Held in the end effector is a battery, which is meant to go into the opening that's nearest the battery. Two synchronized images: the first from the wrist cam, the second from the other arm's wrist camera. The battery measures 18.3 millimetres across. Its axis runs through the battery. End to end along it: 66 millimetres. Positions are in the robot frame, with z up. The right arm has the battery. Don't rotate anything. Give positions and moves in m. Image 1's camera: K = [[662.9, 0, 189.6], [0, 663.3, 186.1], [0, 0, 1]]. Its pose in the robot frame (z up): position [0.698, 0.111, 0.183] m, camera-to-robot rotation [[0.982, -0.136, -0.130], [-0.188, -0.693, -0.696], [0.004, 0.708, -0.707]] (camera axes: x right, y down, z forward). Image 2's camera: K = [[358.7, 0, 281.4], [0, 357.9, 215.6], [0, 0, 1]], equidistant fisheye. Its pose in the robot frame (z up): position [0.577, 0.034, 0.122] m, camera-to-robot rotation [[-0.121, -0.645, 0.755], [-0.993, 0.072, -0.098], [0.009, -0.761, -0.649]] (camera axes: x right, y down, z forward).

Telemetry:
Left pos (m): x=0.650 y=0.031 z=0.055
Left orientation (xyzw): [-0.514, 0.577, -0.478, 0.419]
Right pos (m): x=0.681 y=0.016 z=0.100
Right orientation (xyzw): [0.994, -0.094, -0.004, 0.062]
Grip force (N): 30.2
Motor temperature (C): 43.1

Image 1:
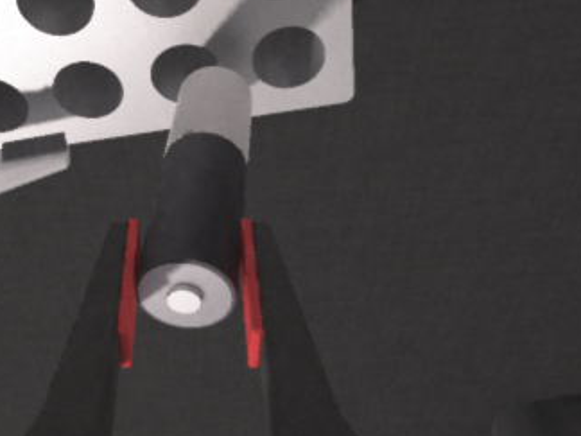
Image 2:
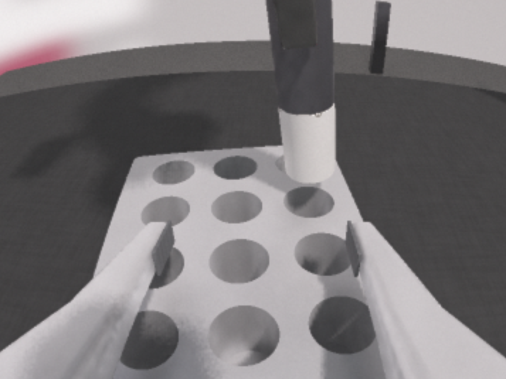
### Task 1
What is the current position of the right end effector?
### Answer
x=0.681 y=0.016 z=0.100
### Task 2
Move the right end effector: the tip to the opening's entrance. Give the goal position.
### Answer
x=0.674 y=0.017 z=0.090
